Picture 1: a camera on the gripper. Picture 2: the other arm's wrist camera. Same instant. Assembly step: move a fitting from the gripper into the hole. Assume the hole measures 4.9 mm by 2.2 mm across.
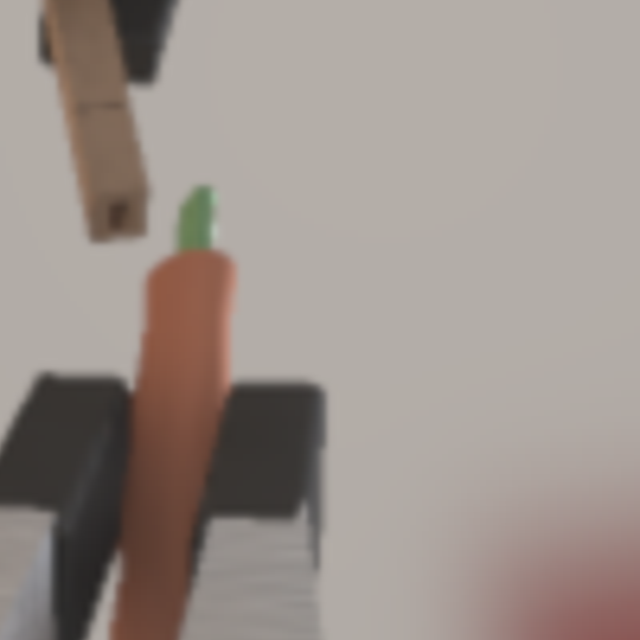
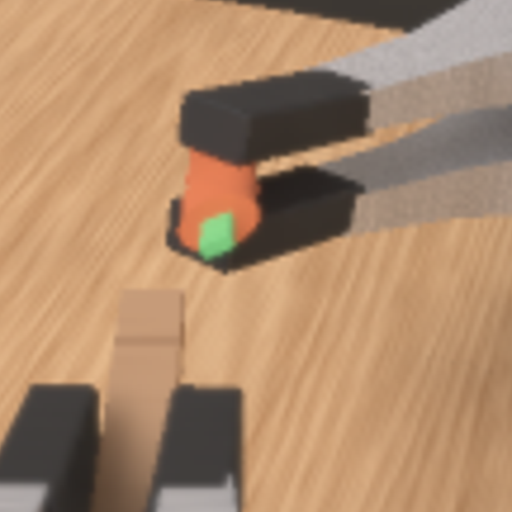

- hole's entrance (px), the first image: (119, 216)

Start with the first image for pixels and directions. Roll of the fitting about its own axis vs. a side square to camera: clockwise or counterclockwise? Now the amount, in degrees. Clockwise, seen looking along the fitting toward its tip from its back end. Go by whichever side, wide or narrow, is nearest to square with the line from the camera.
Hard to tell from this view: somewhere between 44° clockwise and 10° counterclockwise. I'd look again from closer, or from another side.
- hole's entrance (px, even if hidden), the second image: (153, 306)

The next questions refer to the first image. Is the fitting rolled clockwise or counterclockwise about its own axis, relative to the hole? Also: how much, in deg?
Can't tell exactly from this view: somewhere between 49° clockwise and 17° clockwise. A closer look or another angle would help.
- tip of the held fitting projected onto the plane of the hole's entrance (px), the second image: (215, 269)

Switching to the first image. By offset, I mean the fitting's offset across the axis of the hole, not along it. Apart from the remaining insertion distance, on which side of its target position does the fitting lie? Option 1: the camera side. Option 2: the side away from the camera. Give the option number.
1

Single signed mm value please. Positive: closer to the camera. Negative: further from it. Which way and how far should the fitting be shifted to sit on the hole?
-7

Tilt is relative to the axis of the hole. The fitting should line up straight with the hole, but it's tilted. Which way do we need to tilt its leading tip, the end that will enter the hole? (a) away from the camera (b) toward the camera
b

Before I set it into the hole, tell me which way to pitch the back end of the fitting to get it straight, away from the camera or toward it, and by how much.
Away from the camera by 2°
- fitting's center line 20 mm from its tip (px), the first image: (180, 387)

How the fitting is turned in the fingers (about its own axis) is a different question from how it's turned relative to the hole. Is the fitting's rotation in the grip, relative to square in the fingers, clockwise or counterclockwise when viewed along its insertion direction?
Clockwise

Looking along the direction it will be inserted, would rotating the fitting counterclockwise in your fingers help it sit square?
Yes
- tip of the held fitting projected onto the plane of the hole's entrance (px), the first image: (188, 157)
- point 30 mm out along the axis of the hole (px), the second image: (168, 177)
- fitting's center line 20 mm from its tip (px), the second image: (220, 196)
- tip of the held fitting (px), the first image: (198, 198)
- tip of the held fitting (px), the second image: (216, 247)
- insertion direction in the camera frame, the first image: [-0.25, -0.76, 0.60]

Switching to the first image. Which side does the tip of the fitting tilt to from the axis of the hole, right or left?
right
